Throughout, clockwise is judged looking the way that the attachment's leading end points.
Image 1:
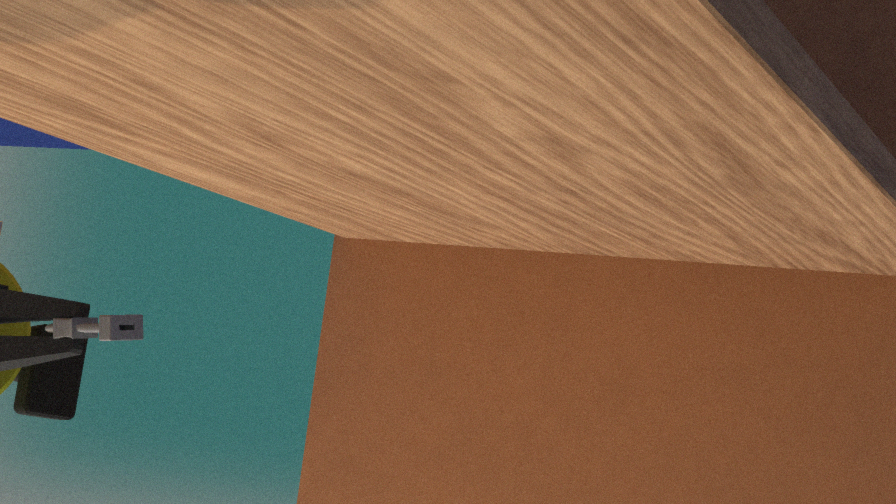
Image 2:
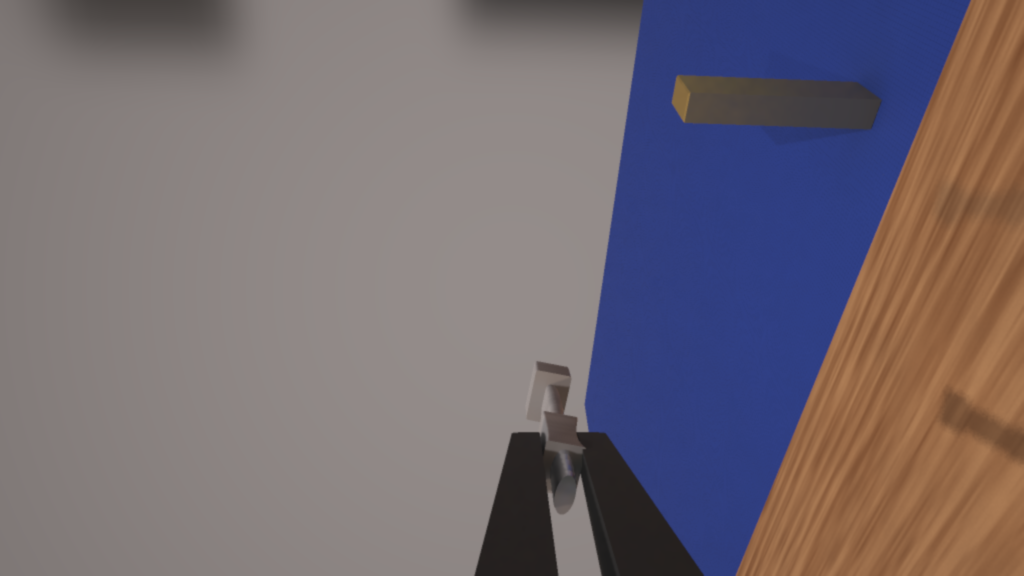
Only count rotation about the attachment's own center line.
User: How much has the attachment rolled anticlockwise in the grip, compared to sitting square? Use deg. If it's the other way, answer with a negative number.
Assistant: -11
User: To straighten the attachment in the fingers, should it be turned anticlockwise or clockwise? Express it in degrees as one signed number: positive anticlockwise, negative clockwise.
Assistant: +11
